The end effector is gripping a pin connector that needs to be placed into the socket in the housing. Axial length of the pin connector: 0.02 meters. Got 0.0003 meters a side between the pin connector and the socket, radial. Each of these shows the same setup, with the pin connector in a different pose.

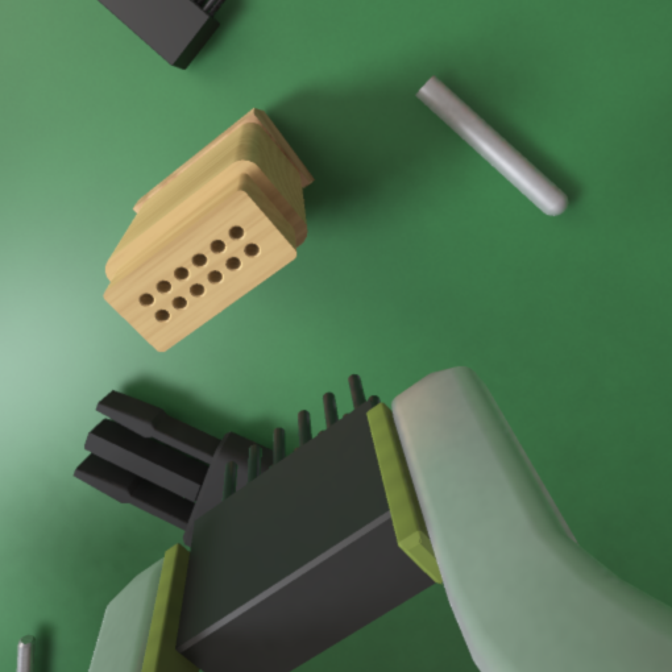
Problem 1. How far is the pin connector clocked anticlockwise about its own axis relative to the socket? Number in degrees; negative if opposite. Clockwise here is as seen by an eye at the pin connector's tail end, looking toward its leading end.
2
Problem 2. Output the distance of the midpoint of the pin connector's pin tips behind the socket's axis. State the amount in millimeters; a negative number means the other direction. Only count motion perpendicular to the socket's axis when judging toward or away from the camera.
5.1

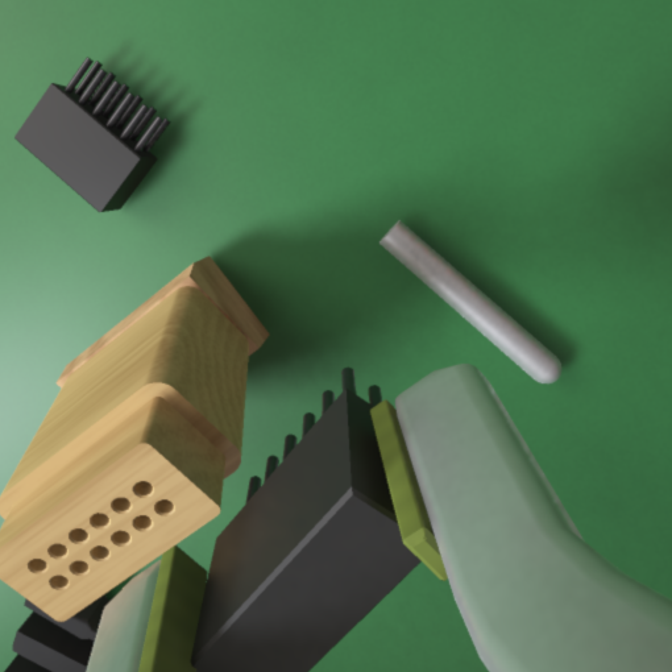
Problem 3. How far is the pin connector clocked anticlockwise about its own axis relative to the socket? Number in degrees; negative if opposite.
15
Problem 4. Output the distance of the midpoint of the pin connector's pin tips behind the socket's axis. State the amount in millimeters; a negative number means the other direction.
-18.1

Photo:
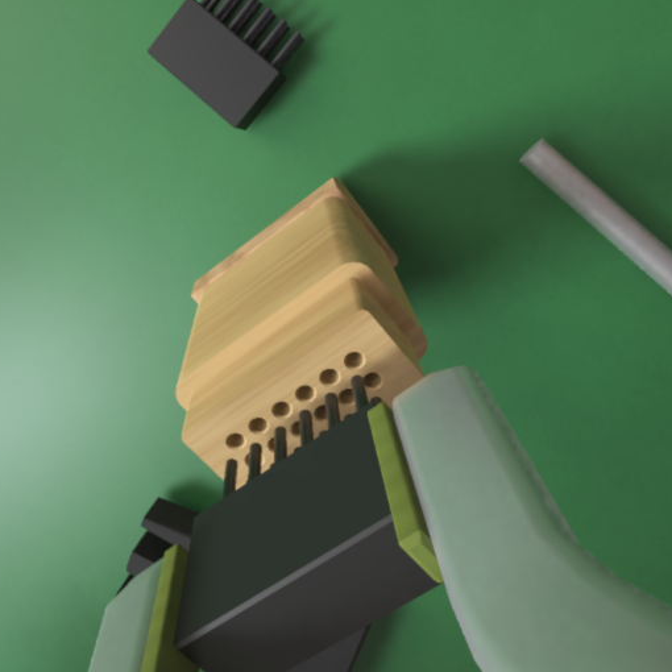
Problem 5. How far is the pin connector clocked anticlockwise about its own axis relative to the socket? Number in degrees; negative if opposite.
0

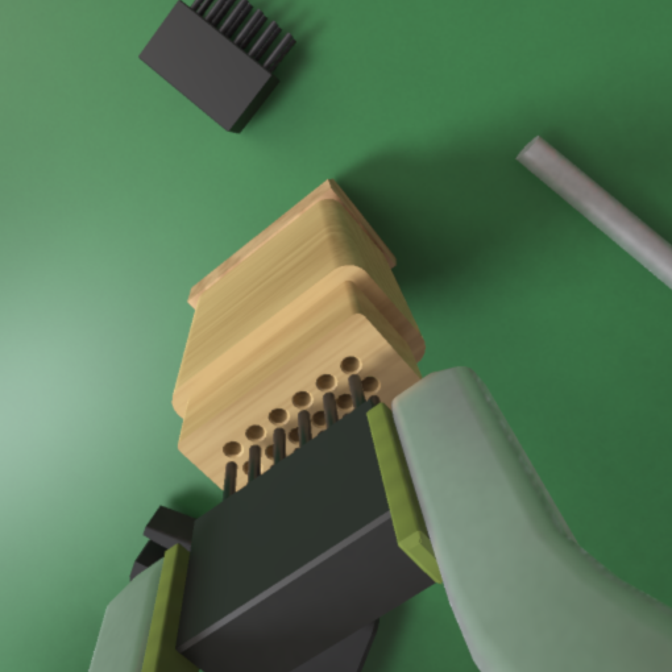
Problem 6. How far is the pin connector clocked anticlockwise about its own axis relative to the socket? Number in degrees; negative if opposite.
0
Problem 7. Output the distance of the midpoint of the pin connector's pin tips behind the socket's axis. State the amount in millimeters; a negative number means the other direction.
0.0

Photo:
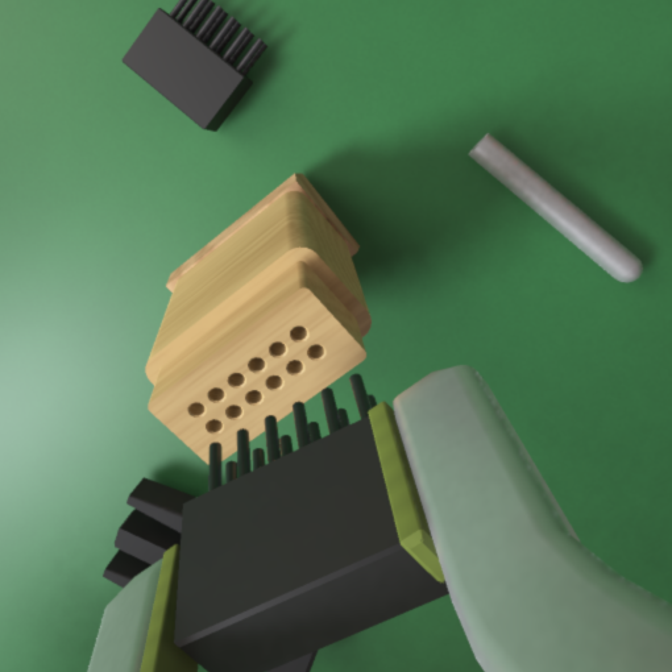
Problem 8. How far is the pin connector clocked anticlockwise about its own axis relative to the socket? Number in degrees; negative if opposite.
-11
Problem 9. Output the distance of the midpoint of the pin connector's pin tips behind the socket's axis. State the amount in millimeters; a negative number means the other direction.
-2.5

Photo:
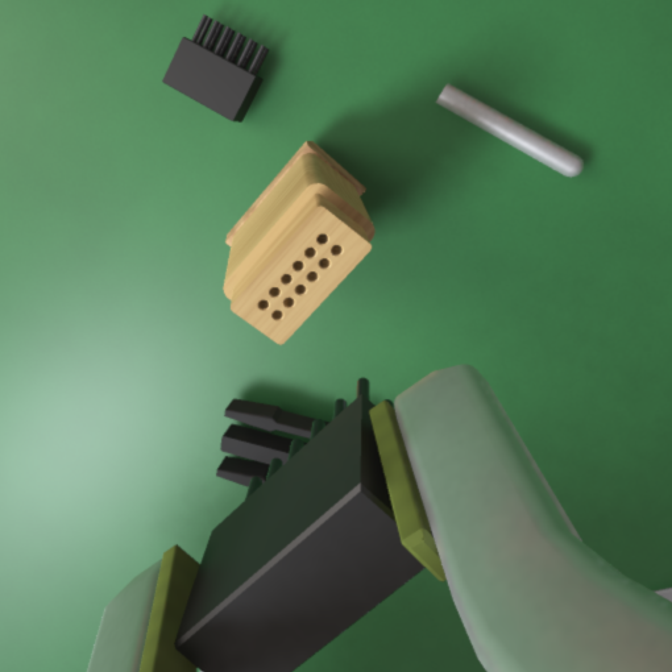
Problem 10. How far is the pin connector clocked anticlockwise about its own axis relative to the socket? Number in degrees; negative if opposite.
-2
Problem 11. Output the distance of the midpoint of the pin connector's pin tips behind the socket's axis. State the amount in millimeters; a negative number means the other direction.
-2.2

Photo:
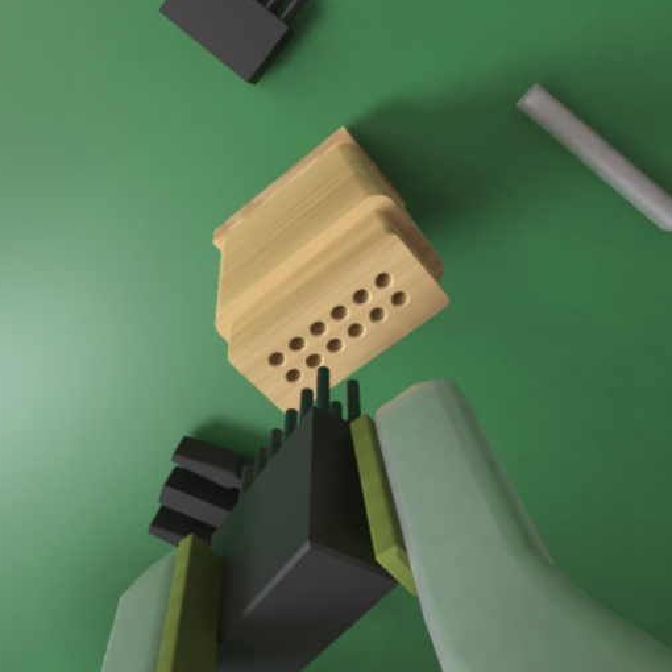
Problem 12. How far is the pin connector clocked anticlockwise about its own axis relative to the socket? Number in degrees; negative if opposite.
23
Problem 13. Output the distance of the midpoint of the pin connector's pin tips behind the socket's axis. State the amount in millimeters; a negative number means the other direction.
3.0

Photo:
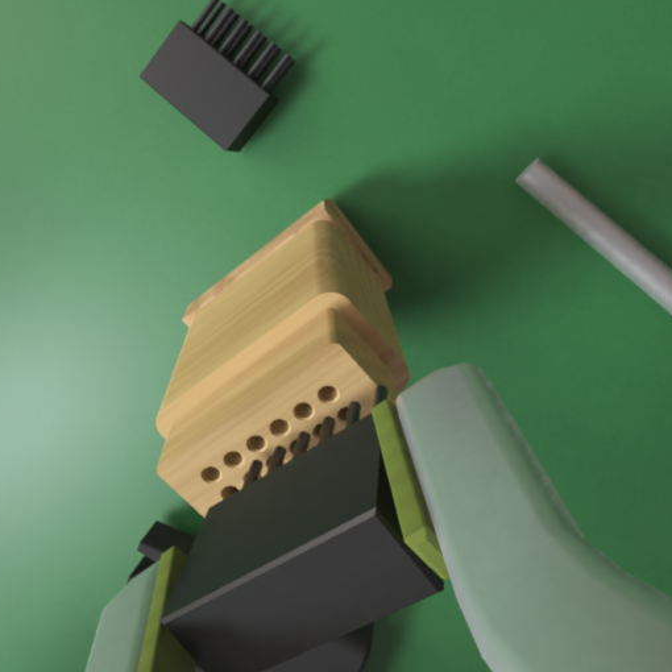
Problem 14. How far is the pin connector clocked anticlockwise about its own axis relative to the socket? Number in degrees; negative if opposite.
0
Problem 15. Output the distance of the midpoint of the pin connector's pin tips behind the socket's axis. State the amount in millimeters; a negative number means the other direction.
-2.5
